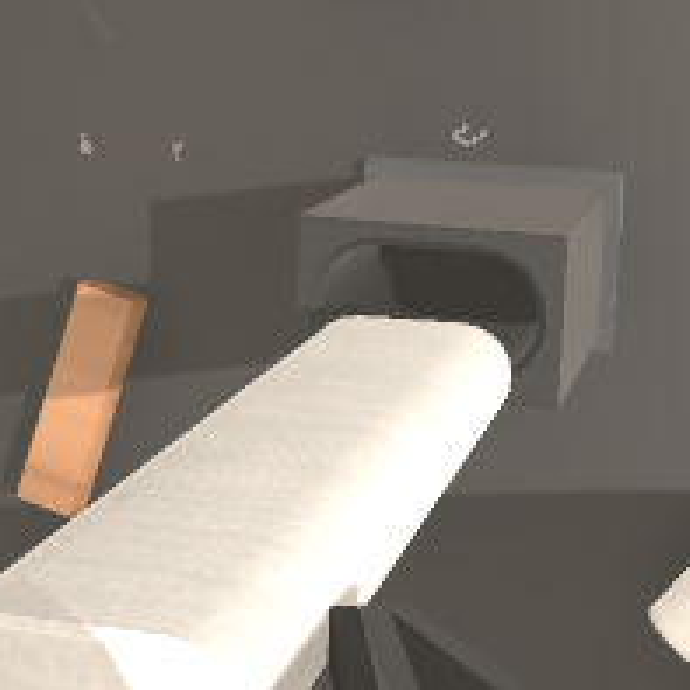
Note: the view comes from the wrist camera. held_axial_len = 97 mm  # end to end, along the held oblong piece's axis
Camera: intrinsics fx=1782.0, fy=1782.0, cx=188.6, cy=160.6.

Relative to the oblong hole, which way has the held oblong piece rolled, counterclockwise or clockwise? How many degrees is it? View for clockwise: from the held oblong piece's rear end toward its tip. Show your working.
Across its tip, its midline runs from (319, 360) to (504, 375)
Matched to the oblong hole, that would run from (319, 358) to (504, 377)
So it's rolled about 1° counterclockwise
Answer: counterclockwise, 1°

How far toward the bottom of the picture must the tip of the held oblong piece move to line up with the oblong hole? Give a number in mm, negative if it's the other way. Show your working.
Tip at (410, 367), oblong hole at (425, 311)
Gap along the axis ≈ 8.2 mm
Pushed straight in, it lands at (425, 352)
Its miss has a component of 41.4 px toward the bottom of the picture
Scale that way ≈ 8.61 px/mm
Offset = 41.4 / 8.61 = 4.8 mm
Answer: -4.8

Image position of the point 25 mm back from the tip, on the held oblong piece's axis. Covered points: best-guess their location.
(357, 422)

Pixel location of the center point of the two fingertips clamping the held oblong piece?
(131, 632)

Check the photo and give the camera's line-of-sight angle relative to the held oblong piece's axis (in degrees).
17°

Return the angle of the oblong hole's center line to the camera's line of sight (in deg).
16°

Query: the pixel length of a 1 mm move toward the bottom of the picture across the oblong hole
8.6

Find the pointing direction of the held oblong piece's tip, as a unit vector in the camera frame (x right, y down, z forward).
[0.32, -0.10, 0.94]

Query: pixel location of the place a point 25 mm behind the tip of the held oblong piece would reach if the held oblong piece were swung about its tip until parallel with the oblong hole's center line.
(357, 422)

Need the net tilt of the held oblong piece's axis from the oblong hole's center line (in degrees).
0°
